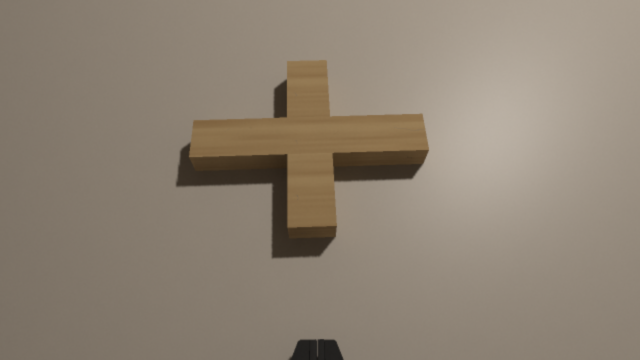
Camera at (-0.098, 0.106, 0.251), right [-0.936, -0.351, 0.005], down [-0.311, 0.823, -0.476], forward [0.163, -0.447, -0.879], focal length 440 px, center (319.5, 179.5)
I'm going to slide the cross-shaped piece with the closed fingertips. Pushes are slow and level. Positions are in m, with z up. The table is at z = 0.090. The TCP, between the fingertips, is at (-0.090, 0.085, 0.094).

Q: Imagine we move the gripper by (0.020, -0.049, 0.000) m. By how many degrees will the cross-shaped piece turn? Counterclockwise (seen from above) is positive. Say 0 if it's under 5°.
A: 0
